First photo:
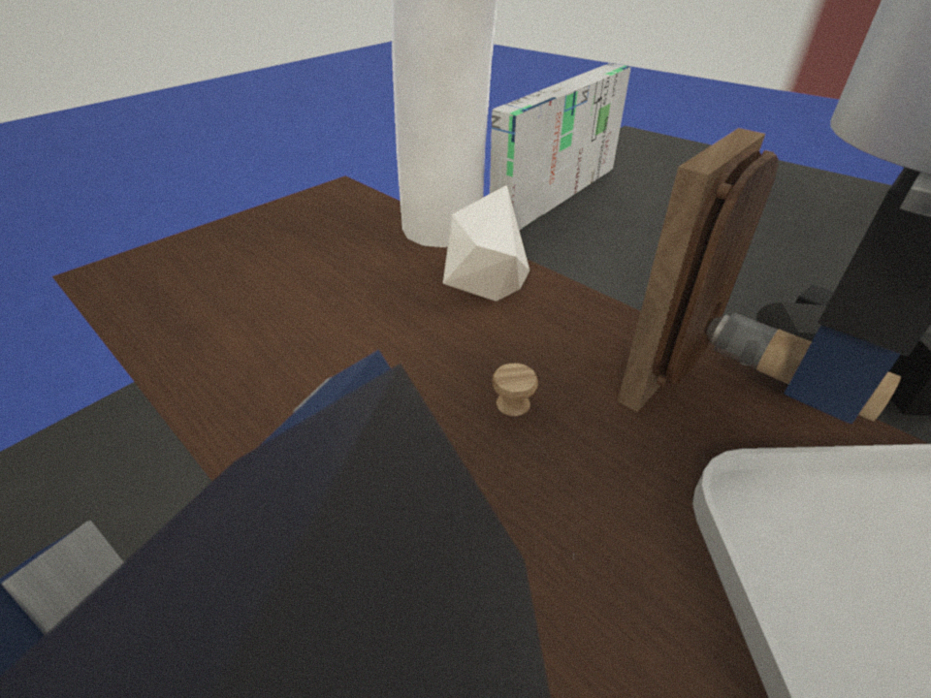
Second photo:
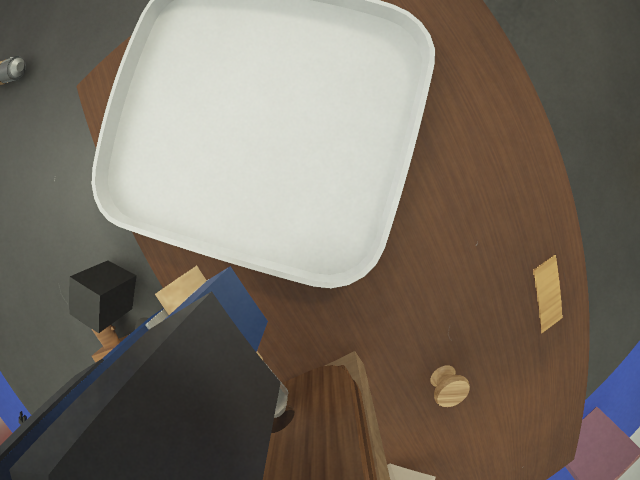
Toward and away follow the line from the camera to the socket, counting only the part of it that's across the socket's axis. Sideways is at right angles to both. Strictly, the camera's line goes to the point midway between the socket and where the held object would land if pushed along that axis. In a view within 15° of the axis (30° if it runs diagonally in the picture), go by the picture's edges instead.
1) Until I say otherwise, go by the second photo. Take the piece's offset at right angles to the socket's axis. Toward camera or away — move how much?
4.4 mm toward the camera.

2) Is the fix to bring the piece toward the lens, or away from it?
Toward the lens, 4.4 mm.

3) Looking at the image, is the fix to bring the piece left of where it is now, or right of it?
The fix is to bring it left.

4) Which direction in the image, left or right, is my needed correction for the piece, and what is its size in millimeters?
Left, 2.2 mm

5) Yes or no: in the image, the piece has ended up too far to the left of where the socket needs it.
No
